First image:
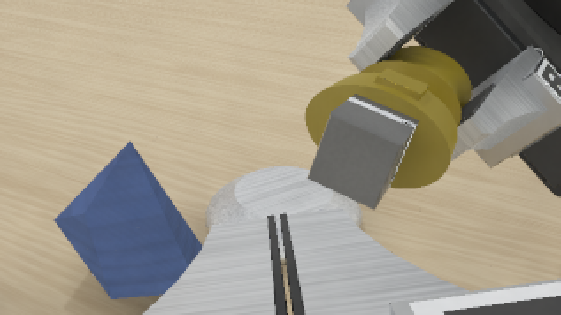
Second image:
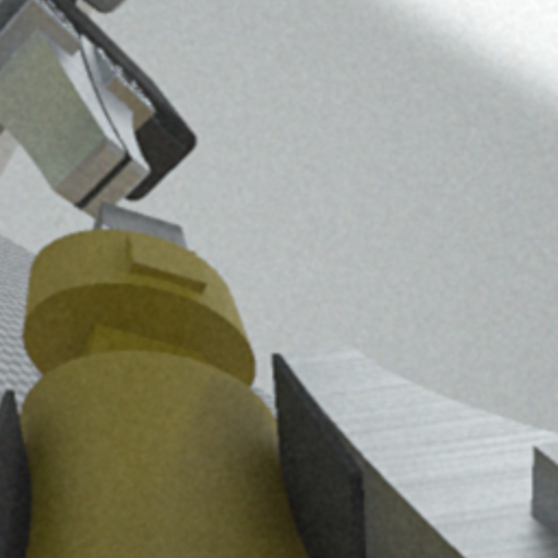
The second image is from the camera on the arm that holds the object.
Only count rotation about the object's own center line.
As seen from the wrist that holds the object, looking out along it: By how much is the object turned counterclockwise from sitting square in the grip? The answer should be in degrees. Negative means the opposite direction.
-26
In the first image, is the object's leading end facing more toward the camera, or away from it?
Toward
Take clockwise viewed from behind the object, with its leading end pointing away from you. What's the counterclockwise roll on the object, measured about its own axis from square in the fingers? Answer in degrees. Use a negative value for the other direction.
-26
